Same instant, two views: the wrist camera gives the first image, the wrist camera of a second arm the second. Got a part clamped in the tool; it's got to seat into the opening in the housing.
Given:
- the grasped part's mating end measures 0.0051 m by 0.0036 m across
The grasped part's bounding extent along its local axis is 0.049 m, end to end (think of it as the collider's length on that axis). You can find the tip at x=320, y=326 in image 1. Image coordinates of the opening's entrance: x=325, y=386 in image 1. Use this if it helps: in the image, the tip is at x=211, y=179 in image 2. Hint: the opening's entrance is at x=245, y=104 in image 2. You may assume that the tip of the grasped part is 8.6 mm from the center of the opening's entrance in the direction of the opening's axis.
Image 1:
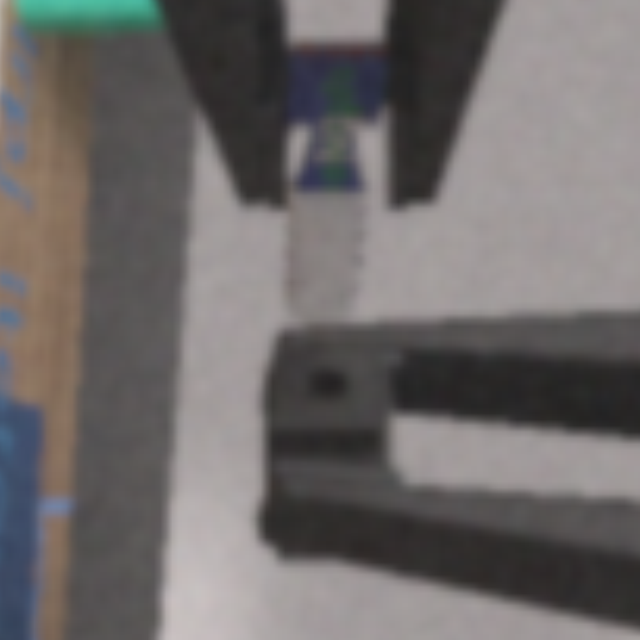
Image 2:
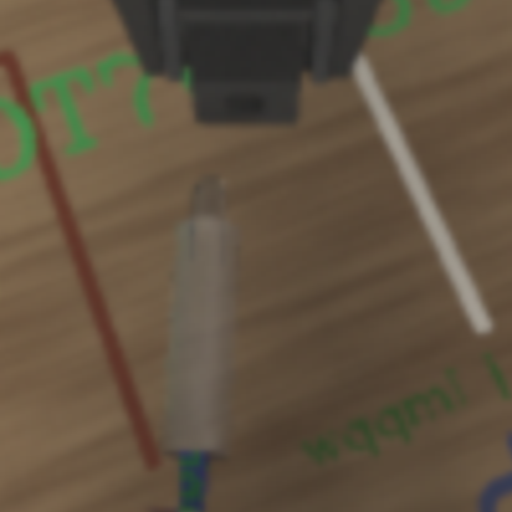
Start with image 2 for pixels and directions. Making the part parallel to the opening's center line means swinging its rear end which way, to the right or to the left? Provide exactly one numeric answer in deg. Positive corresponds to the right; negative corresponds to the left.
1.4

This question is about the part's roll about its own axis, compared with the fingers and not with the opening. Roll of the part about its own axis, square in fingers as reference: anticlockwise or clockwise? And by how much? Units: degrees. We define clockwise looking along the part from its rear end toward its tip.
Hard to tell from this view: somewhere between 14.0 deg clockwise and 22.0 deg anticlockwise. I'd look again from closer, or from another side.

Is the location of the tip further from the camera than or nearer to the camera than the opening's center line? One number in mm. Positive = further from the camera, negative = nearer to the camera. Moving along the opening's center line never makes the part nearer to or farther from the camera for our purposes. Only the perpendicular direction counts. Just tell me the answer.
0.6

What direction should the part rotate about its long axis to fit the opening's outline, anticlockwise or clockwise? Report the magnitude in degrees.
Can't tell exactly from this view: somewhere between 17.0 deg clockwise and 20.0 deg anticlockwise. I'd look again from closer, or from another side.

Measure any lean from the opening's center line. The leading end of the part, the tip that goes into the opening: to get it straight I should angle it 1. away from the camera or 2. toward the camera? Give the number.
2

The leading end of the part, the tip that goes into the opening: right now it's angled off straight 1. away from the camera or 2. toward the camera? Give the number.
1
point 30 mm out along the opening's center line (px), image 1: x=319, y=255
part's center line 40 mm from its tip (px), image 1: x=334, y=115
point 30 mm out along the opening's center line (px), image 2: x=240, y=383
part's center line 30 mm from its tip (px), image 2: x=194, y=471
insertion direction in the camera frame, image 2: [0.03, -0.92, 0.40]
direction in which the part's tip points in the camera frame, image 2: [0.06, -0.89, 0.45]
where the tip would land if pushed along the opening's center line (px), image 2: x=213, y=105
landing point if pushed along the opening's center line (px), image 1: x=322, y=360
